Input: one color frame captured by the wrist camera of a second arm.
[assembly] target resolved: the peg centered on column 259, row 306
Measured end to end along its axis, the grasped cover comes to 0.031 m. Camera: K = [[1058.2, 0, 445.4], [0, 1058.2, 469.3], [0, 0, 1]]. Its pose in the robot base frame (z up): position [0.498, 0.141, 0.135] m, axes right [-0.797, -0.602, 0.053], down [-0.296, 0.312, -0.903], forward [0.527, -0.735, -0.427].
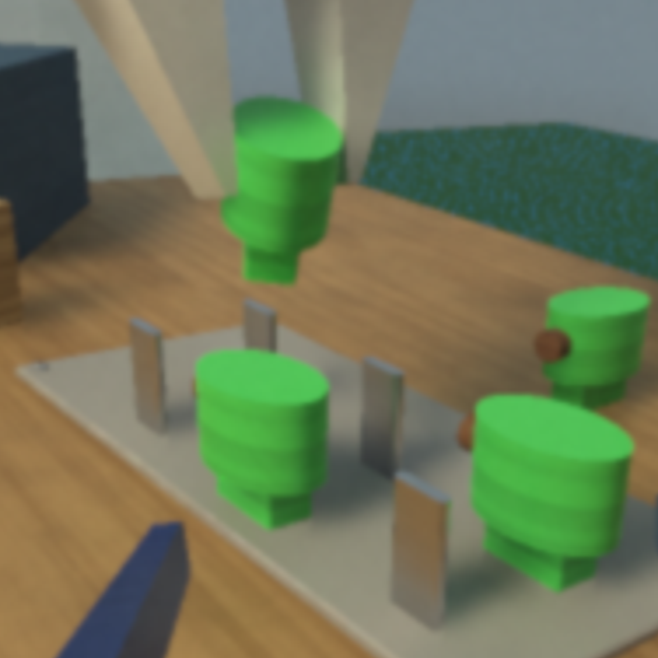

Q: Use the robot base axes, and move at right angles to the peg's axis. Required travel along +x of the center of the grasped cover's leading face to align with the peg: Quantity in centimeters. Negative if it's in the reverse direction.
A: 2.96
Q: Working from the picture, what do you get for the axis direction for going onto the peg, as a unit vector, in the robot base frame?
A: [0.00, 0.00, -1.00]
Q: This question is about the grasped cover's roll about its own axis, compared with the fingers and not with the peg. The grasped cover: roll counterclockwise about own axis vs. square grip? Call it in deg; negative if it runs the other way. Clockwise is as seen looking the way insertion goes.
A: -30
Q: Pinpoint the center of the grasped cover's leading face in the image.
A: (268, 260)
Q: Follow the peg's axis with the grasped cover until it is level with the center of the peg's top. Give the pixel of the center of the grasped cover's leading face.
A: (270, 354)
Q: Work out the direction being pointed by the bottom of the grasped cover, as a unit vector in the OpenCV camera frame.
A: [-0.21, 0.79, 0.57]
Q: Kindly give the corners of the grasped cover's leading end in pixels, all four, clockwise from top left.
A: (242, 235), (291, 242), (295, 287), (243, 280)
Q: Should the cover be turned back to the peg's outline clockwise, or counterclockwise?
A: counterclockwise
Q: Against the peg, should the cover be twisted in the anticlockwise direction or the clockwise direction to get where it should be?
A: anticlockwise
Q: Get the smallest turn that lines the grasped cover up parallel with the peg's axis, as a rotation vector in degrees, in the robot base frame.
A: [2, 14, 0]
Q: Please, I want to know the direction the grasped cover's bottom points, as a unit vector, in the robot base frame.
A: [0.24, -0.04, -0.97]
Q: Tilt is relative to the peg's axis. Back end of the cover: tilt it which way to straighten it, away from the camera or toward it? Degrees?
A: Away from the camera, 12°
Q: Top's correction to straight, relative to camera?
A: 12° away from the camera.
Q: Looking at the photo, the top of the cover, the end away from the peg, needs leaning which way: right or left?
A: left
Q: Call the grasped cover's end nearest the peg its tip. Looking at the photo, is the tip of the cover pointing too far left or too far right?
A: It's pointing too far left.
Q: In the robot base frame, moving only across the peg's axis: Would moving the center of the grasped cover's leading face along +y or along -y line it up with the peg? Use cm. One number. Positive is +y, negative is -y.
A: -2.50
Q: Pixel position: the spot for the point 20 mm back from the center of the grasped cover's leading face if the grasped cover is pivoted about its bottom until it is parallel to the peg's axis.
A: (266, 170)
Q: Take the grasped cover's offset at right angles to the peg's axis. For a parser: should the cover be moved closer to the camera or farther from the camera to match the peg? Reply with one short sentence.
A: It should be moved farther from the camera.
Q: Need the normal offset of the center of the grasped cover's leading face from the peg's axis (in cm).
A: 3.87
